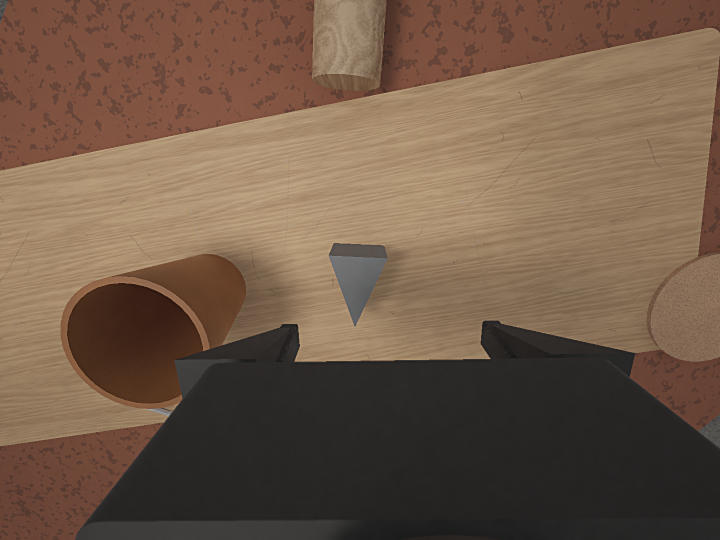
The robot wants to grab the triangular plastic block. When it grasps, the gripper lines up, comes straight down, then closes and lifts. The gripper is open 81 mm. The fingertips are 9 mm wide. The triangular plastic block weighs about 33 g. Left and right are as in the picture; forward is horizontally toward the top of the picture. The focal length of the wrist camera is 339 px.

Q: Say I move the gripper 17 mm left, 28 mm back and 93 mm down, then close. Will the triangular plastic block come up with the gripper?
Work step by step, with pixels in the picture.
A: Open fingertips: (301, 310) and (411, 308)
Their height above the table: 19 mm
Way in: clear.
The fingers overlap it by 19 mm from their tips.
Width at the pads: 7 mm
Once gripped, the pads press on it about 20° from head-on.
Weight: about 33 g
Center of mass: (357, 272), 28 mm horizontally from the middle of where it's gripped
The pads can hold that.
Answer: Yes.
